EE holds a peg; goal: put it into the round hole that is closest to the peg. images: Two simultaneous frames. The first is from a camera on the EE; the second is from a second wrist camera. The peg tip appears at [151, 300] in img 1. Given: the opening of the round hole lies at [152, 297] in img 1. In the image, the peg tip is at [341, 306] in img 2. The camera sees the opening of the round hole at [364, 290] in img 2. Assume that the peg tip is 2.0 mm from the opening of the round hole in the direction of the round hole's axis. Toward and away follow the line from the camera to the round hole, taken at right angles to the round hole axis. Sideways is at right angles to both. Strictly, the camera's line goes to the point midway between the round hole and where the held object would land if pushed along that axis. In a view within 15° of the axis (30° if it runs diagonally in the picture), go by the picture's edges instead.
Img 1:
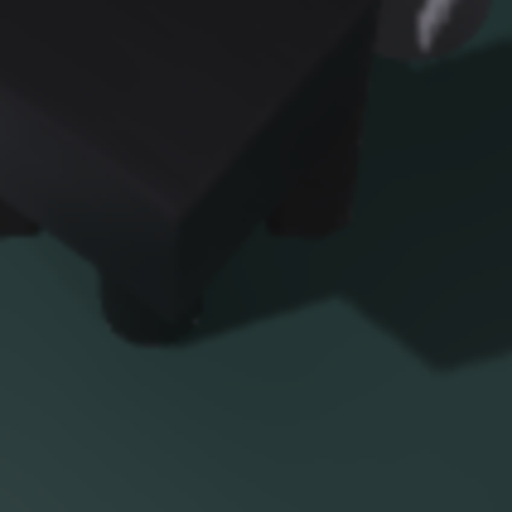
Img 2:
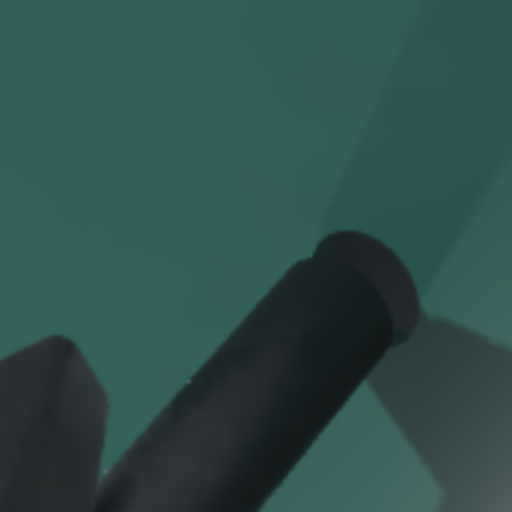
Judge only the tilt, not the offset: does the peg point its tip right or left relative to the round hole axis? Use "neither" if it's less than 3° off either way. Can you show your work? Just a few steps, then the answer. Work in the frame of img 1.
Tip at [151, 300]
50 mm back along its center line: [149, 37]
If it were straight, that would be at [55, 81]
The difference has a component of 104.8 px right
At about 16.54 px/mm, that's 104.8 / 16.54 = 6.3 mm
Its rear end leans asin(6.3 / 50) = 7° that way, so its tip points left
Answer: Left
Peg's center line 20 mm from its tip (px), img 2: [191, 483]
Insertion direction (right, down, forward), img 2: [0.60, -0.55, 0.59]
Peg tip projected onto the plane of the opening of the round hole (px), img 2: [356, 293]
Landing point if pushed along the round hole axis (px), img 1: [153, 305]
